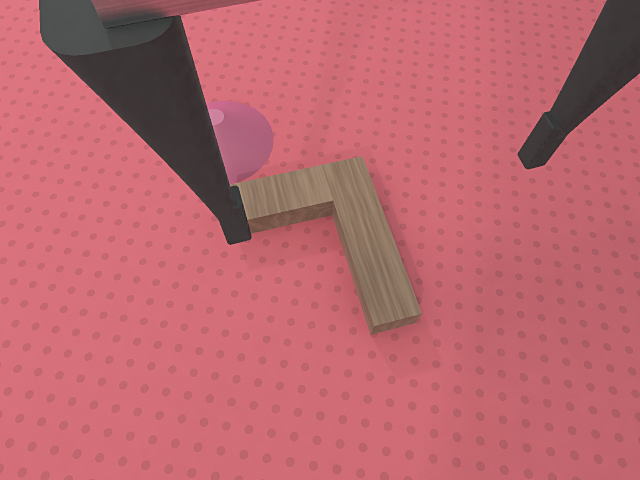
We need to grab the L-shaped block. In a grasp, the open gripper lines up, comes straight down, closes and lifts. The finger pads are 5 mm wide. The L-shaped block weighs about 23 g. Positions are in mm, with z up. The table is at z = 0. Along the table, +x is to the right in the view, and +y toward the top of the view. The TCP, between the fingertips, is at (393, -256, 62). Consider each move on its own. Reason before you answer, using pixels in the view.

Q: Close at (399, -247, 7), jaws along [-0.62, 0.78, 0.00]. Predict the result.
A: Open fingertips: (317, 169) and (463, 323)
Their height above the table: 7 mm
Way in: clear.
The fingers overlap it by 7 mm from their tips.
They meet a corner or a slope.
That's too steep for friction to hold.
Answer: It slips out as the fingers close.

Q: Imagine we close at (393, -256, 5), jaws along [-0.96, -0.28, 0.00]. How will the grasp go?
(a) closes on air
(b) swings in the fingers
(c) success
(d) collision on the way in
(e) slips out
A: Open fingertips: (266, 289) and (472, 233)
Their height above the table: 5 mm
Way in: clear.
The fingers overlap it by 9 mm from their tips.
Width at the pads: 20 mm
Once gripped, the pads press on it head-on.
Weight: about 23 g
Center of mass: (333, 225), 25 mm horizontally from the middle of where it's gripped
The pads can hold that.
Answer: c

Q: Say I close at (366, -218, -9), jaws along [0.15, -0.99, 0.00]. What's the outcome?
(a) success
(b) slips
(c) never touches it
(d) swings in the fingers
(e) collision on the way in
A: Open fingertips: (300, 129) and (329, 295)
Their height above the table: -9 mm
Way in: a finger hits the table at (325, 305).
Answer: e

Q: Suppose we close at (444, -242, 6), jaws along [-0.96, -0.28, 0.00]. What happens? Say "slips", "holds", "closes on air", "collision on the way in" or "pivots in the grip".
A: Open fingertips: (379, 259) and (574, 207)
Their height above the table: 6 mm
Way in: a finger hits the L-shaped block at (376, 246).
Answer: collision on the way in

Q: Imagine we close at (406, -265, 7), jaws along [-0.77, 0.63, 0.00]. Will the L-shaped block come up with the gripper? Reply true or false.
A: Open fingertips: (317, 215) and (502, 349)
Their height above the table: 7 mm
Way in: a finger hits the L-shaped block at (320, 202).
Answer: false

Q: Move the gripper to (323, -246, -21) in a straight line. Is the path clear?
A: Path of the gripper's tip: (390, 194) to (230, 262)
Height above the table: 62 mm to -21 mm
After 67 mm, a finger hits the L-shaped block at (381, 207).
Answer: No.
